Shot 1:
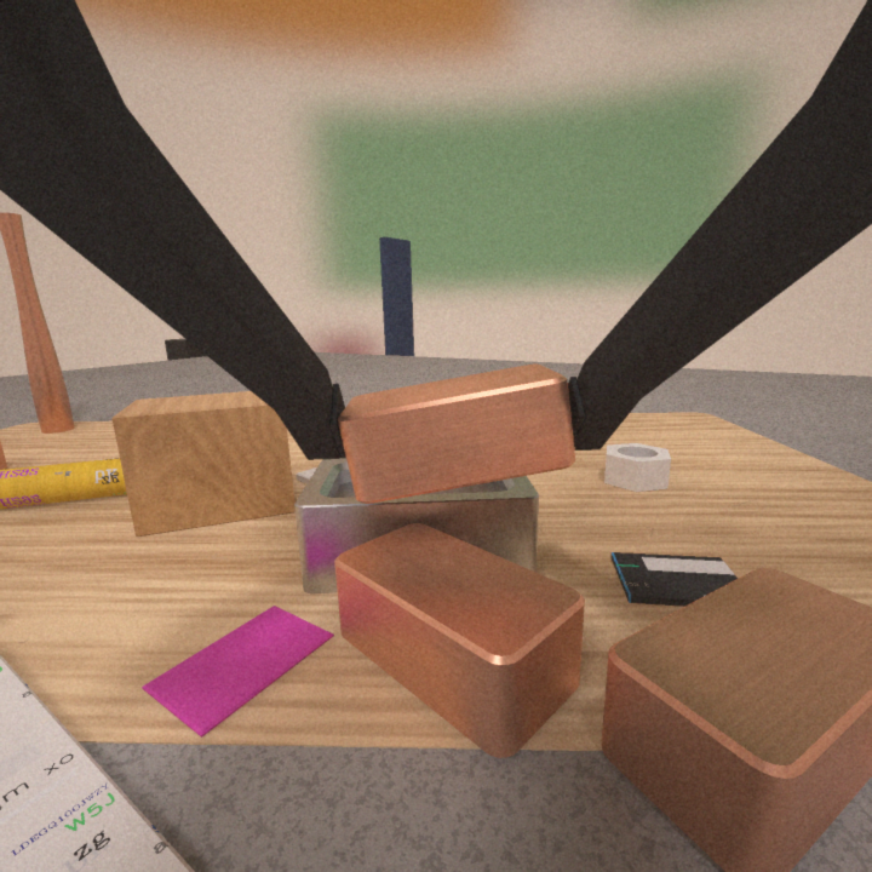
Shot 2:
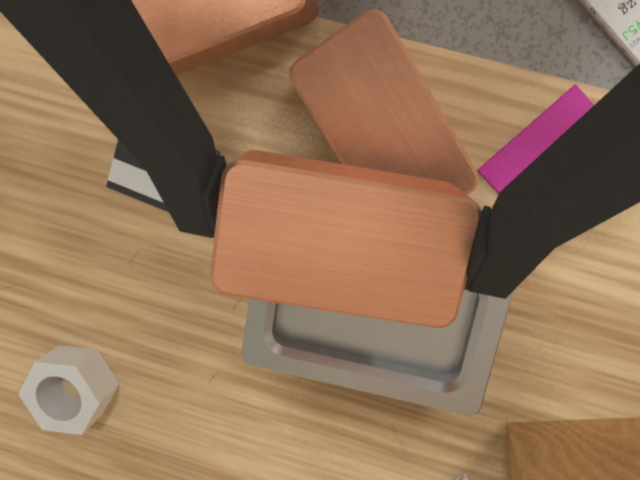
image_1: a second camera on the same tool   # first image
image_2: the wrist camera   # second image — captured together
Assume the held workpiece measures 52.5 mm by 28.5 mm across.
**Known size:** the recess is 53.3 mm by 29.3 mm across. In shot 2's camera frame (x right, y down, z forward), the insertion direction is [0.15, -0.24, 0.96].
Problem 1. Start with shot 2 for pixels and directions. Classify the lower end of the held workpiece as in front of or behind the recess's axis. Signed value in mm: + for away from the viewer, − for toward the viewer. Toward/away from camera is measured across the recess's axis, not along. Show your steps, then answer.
Shot 2: leading end at (340, 224), recess at (371, 318)
Shot 1: leading end at (461, 467), recess at (417, 475)
Let g be the gap along the axis, d the offset away from shot 2's camera, and s the offset to the right in shot 2
s ≈ -14.2 mm
In shot 2 it looks -20.7 mm out along the axis: 0.38 g + 0.92 d + 0.12 s = -20.7
In shot 1 it looks 1.4 mm out along the axis: 0.94 g + 0.33 d + 0.04 s = 1.4
Solving: g = 10.9 mm, d = -25.2 mm
Answer: -25.2

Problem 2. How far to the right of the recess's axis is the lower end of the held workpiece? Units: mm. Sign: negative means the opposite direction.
-14.2

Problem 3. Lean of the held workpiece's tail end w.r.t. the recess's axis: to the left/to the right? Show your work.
Leading end at (340, 224)
20 mm back along its center line: (343, 247)
If it were straight, that would be at (329, 244)
The difference has a component of 14.4 px to the right
At about 4.9 px/mm, that's 14.4 / 4.9 = 2.9 mm
Its tail end leans asin(2.9 / 20) = 8° that way, so its leading end points to the left
Answer: Right
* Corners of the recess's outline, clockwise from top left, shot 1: (339, 463), (494, 458), (510, 488), (323, 495)
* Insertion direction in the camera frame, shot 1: [0.02, 0.97, 0.26]
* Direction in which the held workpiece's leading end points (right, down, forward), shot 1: [0.17, 0.95, 0.26]
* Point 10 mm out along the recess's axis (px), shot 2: (368, 333)
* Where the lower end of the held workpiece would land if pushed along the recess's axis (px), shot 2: (345, 215)
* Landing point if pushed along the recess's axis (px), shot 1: (462, 506)
